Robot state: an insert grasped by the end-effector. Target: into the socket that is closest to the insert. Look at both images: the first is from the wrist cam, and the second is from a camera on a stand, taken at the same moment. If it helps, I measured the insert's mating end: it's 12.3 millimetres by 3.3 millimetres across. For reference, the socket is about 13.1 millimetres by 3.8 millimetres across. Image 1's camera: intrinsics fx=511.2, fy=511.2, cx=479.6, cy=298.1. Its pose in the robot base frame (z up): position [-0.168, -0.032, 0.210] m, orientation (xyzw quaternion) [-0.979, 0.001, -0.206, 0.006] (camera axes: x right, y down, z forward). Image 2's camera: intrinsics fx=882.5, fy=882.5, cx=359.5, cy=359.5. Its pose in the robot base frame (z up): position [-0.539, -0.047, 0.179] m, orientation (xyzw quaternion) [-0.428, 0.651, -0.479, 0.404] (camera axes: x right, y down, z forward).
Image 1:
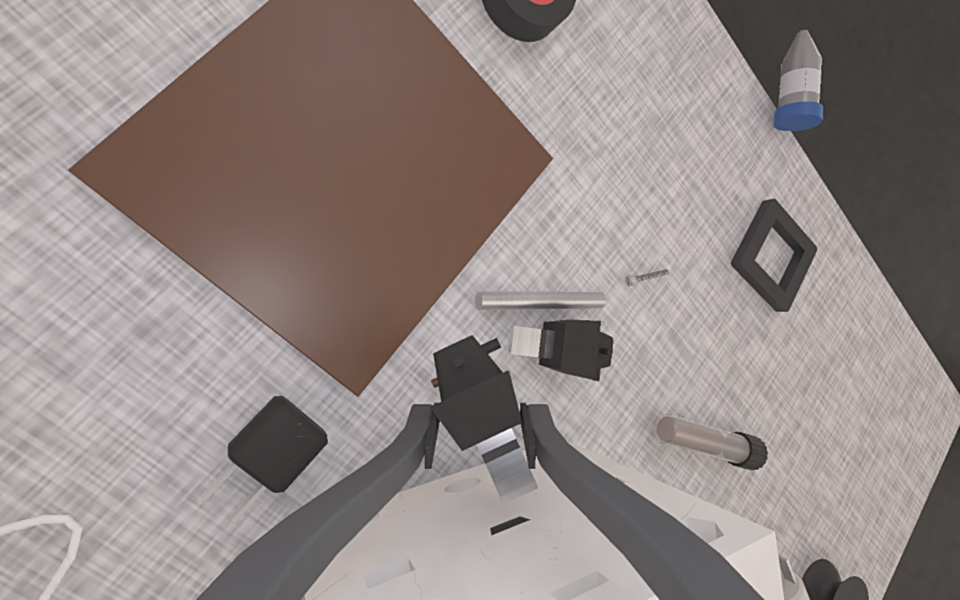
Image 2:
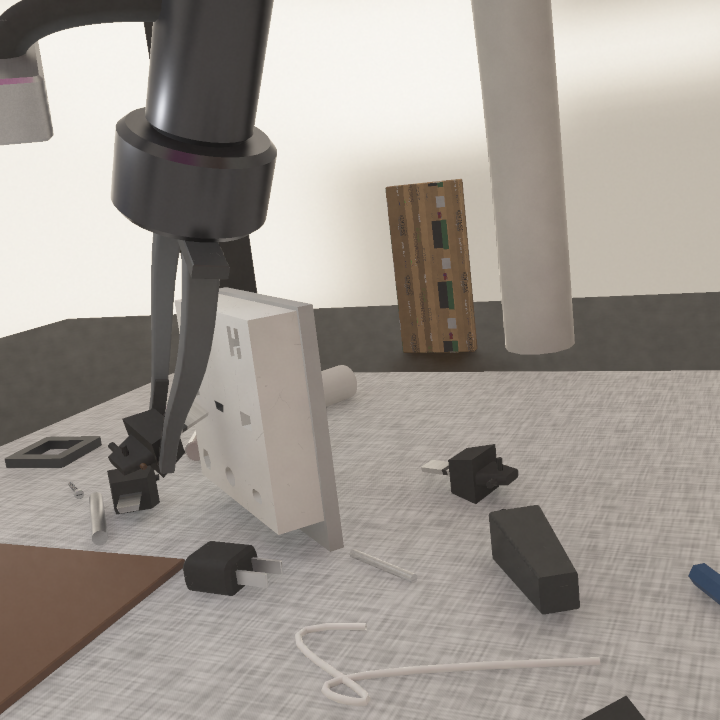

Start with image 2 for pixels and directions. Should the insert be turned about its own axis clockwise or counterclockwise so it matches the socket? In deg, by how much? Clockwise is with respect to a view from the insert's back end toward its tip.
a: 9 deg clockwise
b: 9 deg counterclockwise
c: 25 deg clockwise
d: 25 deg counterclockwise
d
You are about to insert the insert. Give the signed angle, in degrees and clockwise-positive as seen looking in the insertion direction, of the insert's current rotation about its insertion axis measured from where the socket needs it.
+25°
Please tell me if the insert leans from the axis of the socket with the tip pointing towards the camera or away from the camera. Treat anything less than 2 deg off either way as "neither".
away
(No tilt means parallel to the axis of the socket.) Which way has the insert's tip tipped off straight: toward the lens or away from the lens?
Away from the lens, by 4°.
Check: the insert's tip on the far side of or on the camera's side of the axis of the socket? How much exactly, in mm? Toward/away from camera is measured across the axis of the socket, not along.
far side, 6 mm
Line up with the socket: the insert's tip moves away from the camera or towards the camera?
towards
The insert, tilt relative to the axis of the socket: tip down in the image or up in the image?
up
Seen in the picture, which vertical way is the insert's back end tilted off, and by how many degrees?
Down, 20°
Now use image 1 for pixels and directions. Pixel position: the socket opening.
(508, 524)
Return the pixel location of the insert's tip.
(521, 495)
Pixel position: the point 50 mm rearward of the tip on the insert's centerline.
(456, 351)
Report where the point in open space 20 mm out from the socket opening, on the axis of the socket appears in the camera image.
(497, 462)
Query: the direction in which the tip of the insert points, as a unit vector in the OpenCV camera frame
[0.42, 0.89, -0.16]
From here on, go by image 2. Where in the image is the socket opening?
(219, 406)
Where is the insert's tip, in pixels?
(202, 408)
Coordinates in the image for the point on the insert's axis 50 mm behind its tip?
(120, 463)
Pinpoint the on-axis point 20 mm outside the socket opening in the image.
(181, 415)
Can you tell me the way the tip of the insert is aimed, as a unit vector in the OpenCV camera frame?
[0.71, -0.51, 0.48]
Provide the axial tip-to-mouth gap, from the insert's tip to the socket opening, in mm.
7 mm
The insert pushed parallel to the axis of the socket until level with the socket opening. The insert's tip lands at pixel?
(215, 405)
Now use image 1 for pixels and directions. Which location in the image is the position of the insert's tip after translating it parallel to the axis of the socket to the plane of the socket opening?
(524, 517)
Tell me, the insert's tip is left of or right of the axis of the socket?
right
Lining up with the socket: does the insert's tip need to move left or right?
left
